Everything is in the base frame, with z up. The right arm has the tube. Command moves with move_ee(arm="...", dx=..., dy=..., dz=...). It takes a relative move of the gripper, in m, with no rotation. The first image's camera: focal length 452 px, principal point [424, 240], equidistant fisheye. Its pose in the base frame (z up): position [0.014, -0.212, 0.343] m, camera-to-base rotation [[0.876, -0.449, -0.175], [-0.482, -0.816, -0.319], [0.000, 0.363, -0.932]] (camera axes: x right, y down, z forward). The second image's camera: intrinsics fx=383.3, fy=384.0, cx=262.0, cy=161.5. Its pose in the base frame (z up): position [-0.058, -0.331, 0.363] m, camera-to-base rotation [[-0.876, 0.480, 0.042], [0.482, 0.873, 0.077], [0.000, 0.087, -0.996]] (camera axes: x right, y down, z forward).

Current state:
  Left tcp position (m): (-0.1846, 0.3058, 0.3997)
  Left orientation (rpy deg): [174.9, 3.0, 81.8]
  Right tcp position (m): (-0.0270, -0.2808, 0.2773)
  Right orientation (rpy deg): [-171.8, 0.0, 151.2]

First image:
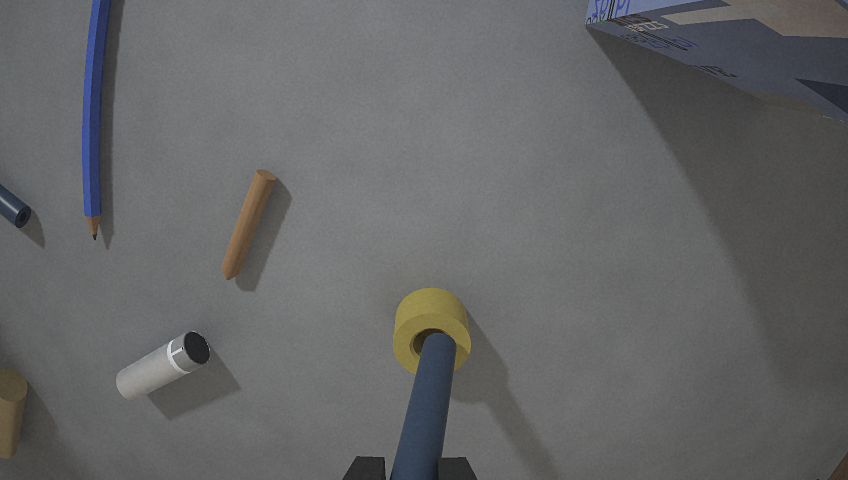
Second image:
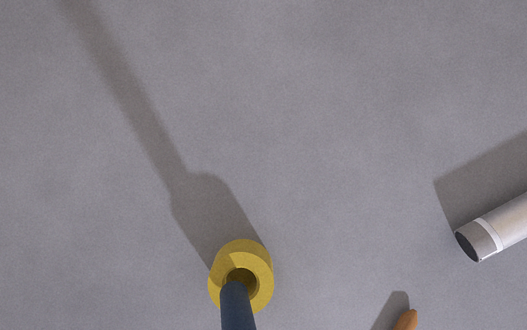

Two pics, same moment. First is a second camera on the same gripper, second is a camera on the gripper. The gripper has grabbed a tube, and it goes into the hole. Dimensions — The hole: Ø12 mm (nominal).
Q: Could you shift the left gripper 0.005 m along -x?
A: move_ee(arm="left", dx=-0.0050, dy=0.0000, dz=0.0000)
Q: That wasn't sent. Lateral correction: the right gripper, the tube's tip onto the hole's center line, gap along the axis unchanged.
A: move_ee(arm="right", dx=-0.0032, dy=-0.0009, dz=0.0000)
